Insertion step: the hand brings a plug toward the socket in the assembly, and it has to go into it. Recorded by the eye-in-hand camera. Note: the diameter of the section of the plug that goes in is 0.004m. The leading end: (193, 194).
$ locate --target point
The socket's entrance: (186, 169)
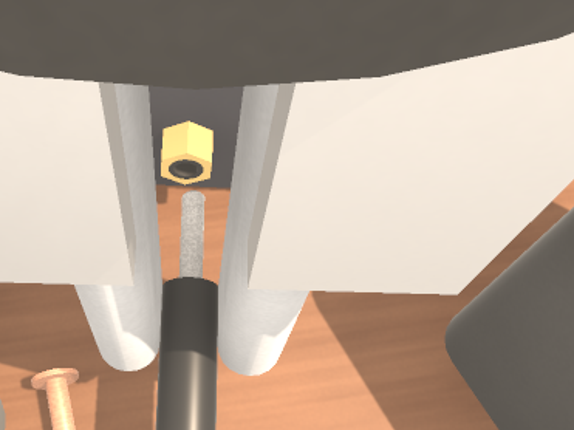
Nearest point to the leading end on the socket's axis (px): (184, 204)
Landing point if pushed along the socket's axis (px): (195, 158)
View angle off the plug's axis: 61 deg
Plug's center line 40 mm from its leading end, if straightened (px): (183, 415)
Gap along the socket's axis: 7.5 mm
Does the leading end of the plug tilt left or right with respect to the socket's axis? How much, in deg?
Left, 1 deg
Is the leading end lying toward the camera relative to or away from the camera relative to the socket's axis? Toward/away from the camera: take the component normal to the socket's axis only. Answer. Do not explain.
Toward
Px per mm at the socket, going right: 5.3
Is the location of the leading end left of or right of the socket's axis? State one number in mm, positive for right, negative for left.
1.6
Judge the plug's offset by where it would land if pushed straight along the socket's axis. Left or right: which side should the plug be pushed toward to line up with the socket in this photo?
left
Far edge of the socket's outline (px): (185, 175)
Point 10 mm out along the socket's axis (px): (183, 216)
